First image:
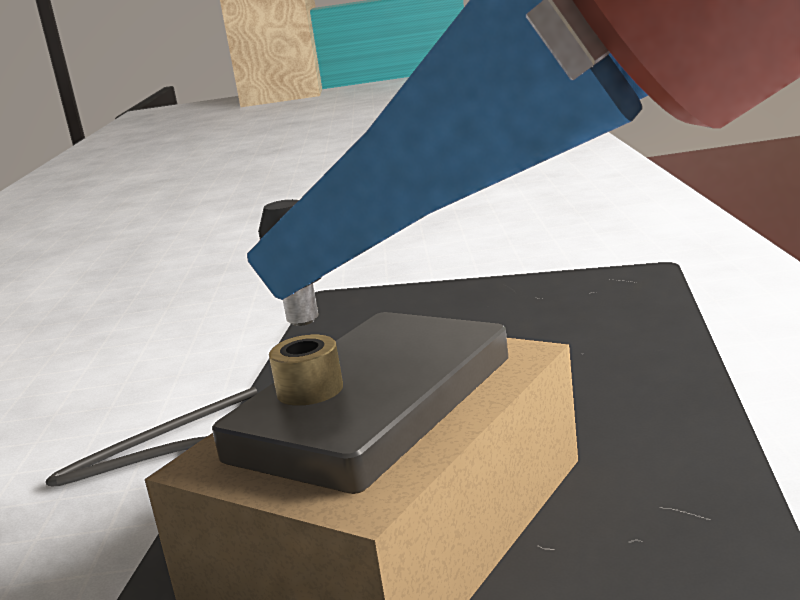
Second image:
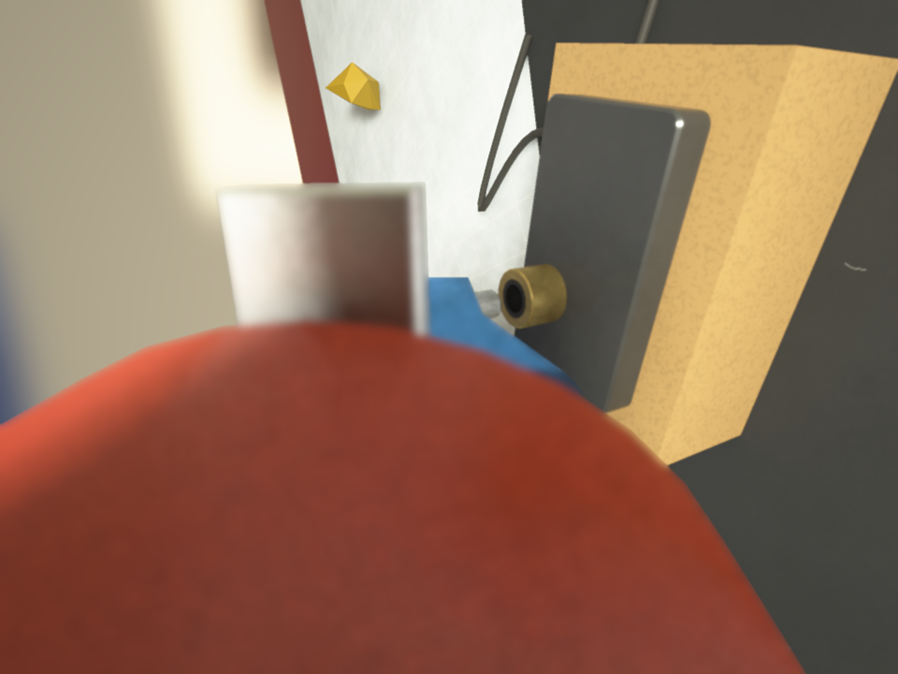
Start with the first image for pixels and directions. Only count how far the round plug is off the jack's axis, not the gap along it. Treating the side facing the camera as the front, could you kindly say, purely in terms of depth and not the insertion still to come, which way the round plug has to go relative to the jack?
Toward the back
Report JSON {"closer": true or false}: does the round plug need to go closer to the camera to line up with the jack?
{"closer": false}
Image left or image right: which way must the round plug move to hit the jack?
Image left
